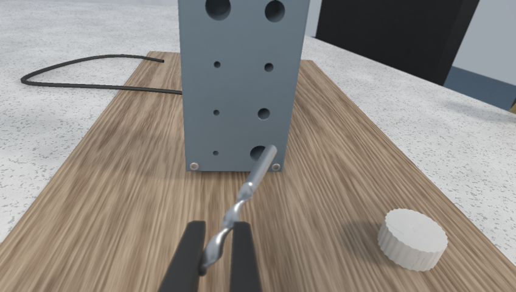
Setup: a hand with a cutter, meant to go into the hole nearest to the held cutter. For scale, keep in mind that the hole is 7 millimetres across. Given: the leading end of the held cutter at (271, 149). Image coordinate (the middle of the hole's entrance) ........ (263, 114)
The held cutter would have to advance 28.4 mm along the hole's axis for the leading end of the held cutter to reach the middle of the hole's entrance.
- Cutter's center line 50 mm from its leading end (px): (233, 216)
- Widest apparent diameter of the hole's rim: 12 px
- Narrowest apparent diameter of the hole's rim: 11 px
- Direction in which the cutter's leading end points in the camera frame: [0.32, -0.49, 0.81]
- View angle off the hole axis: 26°
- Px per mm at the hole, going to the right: 1.8
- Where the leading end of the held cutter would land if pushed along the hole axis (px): (264, 123)
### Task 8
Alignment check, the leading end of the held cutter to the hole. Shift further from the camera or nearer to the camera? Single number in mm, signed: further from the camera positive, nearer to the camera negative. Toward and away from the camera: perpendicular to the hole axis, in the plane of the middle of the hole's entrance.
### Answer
-5.9
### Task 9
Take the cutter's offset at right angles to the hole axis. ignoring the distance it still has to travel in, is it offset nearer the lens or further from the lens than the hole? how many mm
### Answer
further from the lens, 5.9 mm
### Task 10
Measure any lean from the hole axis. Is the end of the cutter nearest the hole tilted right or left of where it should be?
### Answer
right
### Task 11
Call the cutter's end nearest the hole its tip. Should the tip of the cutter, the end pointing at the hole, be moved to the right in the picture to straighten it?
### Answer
No
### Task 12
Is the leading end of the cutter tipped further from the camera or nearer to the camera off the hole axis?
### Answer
Further
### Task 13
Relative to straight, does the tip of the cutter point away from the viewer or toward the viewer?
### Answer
away
